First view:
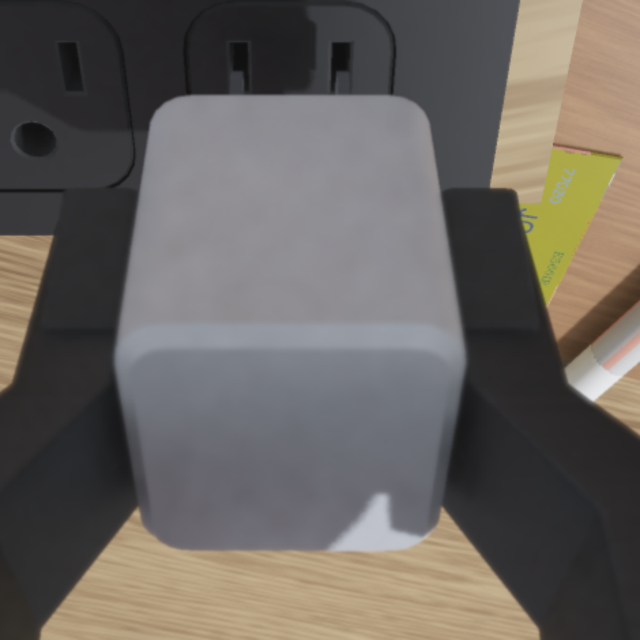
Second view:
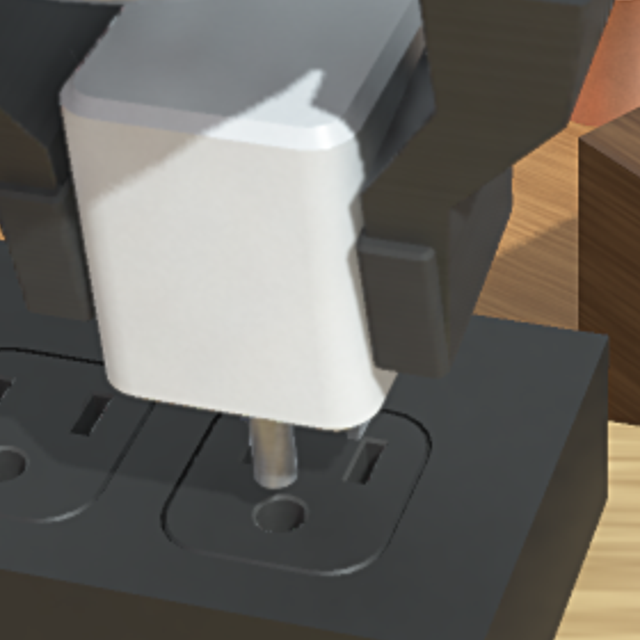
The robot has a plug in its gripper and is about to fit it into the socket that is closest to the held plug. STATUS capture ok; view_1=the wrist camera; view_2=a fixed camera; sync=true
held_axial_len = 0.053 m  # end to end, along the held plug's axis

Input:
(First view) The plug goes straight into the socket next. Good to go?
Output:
Yes. It's lined up and straight, so slide it straight in.
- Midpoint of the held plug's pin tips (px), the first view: x=289, y=127
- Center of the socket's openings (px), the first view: x=289, y=103
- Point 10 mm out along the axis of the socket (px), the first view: x=289, y=149
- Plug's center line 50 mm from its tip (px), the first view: x=290, y=435
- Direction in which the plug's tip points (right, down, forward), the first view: [0.00, -0.71, 0.70]
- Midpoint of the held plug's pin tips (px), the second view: x=294, y=443
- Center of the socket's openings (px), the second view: x=298, y=479
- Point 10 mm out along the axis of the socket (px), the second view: x=290, y=412
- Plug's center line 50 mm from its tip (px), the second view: x=253, y=56
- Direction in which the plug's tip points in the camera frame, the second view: [0.02, 0.72, 0.69]
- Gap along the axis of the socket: 5.4 mm
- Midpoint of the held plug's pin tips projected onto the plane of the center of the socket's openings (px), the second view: x=298, y=479
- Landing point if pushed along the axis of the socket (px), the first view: x=289, y=103
